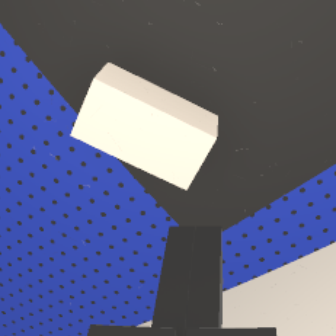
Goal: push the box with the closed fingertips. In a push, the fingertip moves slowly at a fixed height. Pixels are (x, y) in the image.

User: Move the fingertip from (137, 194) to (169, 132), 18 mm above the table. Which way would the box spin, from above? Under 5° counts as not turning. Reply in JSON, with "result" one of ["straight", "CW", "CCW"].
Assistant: {"result": "CCW"}
